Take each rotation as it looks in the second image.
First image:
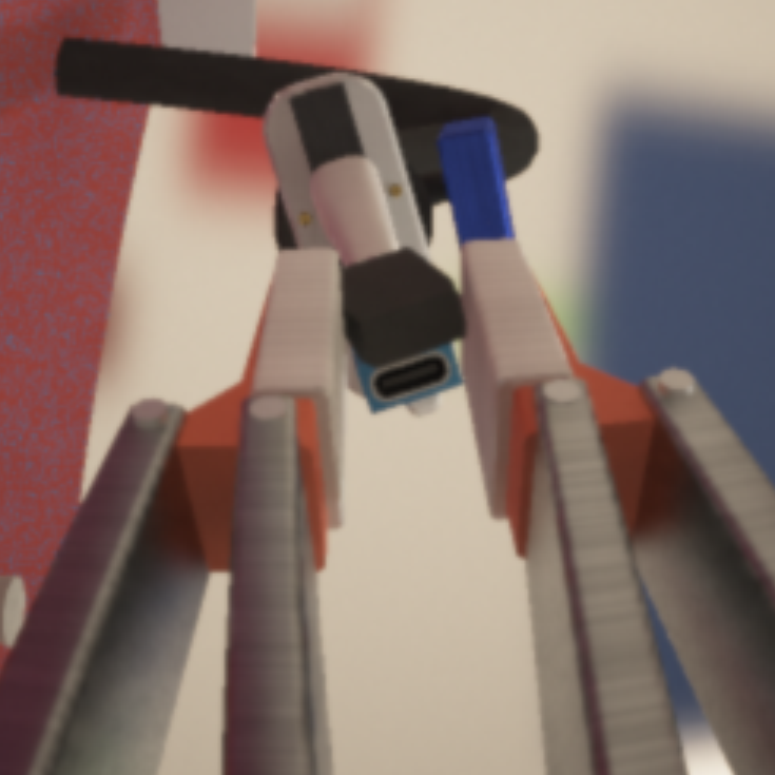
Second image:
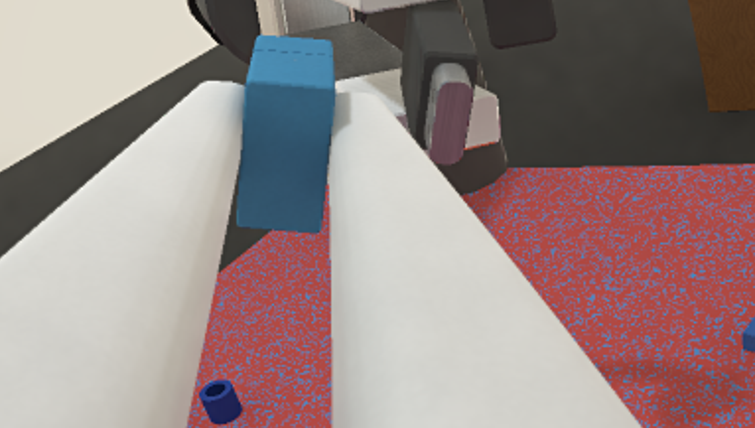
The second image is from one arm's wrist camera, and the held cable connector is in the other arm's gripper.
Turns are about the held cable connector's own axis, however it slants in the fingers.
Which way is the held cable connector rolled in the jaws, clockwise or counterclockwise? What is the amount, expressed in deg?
clockwise, 13.1 deg
